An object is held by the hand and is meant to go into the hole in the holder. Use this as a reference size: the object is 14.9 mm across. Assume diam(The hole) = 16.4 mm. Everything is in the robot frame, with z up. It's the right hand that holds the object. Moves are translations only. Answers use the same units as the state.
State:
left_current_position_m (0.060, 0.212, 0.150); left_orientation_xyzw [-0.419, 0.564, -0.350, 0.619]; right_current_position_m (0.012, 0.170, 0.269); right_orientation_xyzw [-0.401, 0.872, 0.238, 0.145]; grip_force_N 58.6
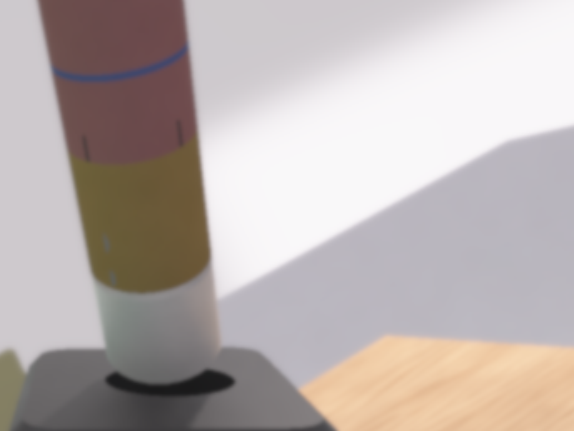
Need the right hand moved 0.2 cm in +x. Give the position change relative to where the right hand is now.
(0.002, 0.000, 0.000)
